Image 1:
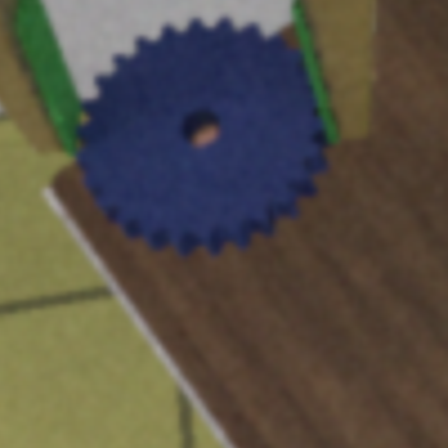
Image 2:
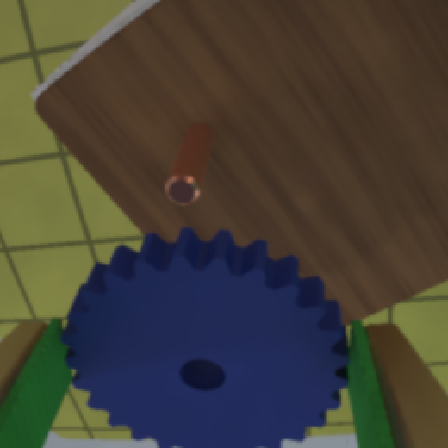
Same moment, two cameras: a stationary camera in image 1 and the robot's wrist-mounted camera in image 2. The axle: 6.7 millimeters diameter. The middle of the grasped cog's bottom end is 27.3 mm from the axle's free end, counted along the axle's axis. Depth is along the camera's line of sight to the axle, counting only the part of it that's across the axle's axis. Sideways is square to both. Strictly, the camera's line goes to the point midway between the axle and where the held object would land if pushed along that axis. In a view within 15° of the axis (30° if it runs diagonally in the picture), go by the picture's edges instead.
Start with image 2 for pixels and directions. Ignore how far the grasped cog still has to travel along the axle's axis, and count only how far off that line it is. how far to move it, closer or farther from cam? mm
closer, 11.6 mm
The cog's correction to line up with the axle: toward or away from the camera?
Toward
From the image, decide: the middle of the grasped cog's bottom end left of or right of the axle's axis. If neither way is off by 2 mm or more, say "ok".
right
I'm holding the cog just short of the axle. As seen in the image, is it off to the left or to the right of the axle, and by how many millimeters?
To the right, 10.9 mm
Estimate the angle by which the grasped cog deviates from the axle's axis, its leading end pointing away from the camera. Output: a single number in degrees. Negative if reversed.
0
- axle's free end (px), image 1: [210, 144]
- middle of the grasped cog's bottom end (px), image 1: [210, 144]
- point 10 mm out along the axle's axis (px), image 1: [196, 121]
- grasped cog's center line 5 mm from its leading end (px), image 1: [203, 132]
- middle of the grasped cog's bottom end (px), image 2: [207, 344]
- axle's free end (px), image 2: [181, 191]
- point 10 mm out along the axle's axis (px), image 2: [172, 219]
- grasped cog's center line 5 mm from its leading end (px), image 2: [204, 365]
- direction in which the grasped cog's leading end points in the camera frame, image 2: [0.04, -0.61, 0.79]
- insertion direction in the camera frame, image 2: [0.04, -0.61, 0.79]
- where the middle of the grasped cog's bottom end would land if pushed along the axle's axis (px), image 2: [223, 251]
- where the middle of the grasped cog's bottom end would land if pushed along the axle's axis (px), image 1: [246, 205]
